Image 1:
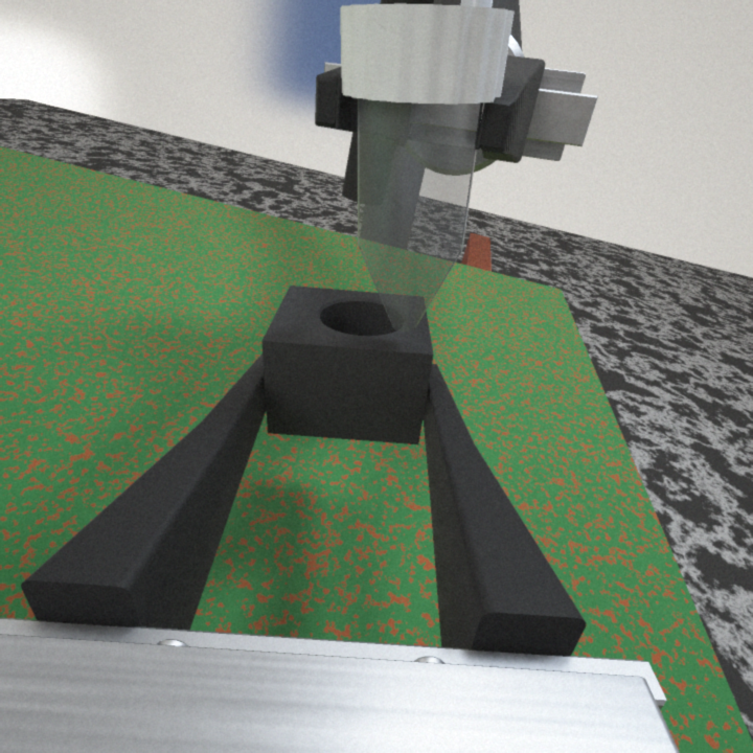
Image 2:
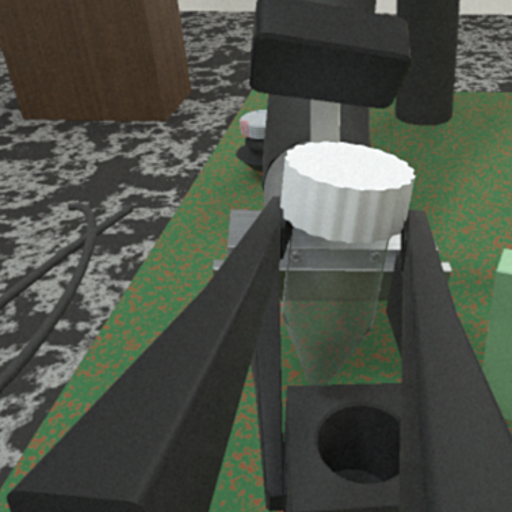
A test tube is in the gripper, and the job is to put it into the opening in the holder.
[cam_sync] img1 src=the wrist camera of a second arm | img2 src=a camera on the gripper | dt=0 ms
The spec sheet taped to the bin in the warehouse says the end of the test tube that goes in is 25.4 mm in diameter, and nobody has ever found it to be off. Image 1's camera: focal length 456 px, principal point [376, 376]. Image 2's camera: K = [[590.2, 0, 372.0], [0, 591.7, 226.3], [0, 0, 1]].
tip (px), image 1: [404, 326]
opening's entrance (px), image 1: [362, 315]
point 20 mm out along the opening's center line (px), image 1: [366, 251]
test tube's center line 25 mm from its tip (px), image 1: [410, 234]
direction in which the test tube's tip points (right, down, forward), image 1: [-0.02, 0.81, 0.59]
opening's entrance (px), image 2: [364, 440]
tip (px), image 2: [318, 379]
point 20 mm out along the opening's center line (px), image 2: [373, 387]
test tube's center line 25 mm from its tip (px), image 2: [329, 307]
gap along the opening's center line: 5.8 mm
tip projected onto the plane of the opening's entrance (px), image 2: [316, 393]
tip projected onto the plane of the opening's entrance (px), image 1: [401, 345]
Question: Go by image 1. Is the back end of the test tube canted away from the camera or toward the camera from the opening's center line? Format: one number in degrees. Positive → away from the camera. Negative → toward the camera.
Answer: -4
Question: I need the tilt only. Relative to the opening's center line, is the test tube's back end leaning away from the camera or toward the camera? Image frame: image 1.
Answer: toward
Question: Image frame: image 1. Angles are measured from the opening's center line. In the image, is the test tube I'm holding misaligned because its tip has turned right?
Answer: Yes
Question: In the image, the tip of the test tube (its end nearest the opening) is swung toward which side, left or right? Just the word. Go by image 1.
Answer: right
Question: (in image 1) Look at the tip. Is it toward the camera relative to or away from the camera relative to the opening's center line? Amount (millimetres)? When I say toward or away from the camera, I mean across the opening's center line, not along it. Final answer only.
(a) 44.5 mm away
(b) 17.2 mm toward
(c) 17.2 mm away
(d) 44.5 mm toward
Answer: b
